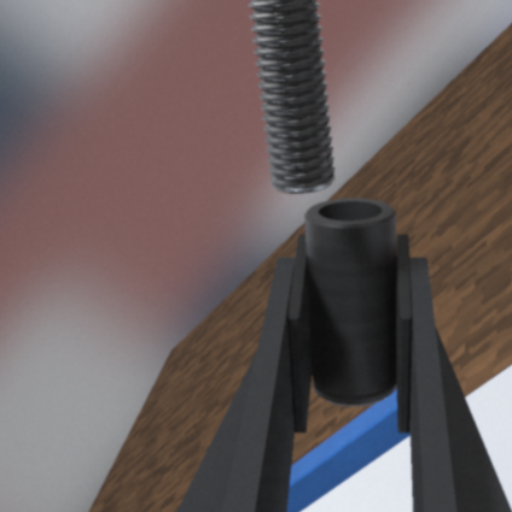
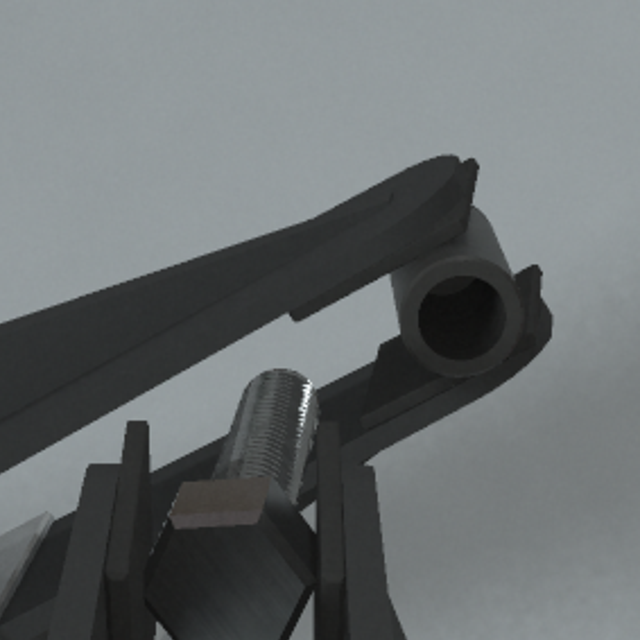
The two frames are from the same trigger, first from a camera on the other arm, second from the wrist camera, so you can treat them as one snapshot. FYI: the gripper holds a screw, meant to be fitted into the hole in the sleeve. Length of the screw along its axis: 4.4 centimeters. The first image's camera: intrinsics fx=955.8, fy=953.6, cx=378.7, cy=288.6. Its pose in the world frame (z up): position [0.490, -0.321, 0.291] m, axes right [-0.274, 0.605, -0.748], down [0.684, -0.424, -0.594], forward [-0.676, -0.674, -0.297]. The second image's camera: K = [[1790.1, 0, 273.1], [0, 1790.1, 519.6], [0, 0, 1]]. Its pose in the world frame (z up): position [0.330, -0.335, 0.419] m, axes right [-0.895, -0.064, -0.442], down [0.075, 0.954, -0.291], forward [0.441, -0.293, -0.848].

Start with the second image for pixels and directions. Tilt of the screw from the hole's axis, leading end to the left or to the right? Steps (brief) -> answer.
Leading end at (281, 404)
30 mm back along its center line: (245, 522)
If it were straight, that would be at (278, 522)
The difference has a component of 33.0 px to the left
At about 11.91 px/mm, that's 33.0 / 11.91 = 2.8 mm
Its rear end leans asin(2.8 / 30) = 5° that way, so its leading end points to the right
=> Right

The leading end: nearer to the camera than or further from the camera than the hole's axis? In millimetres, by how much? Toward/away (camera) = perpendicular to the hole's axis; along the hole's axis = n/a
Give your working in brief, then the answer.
The second image: leading end at (281, 404), hole at (461, 318)
The first image: leading end at (303, 182), hole at (350, 210)
Let g be the gap along the axis, d the offset away from the second image's camera, and s the offset to the right in the second image
s ≈ -19.2 mm
In the second image it looks 2.8 mm out along the axis: 0.29 g + 0.94 d + 0.17 s = 2.8
In the first image it looks 3.5 mm out along the axis: 0.95 g - 0.14 d + 0.27 s = 3.5
Solving: g = 9.7 mm, d = 3.5 mm
=> Further, 3.5 mm
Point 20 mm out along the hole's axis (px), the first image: (345, 68)
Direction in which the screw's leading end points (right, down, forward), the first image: [0.06, 0.89, 0.46]
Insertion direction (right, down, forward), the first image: [0.02, 0.92, 0.38]
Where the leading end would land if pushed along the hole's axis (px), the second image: (281, 374)
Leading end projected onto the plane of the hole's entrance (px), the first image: (307, 258)
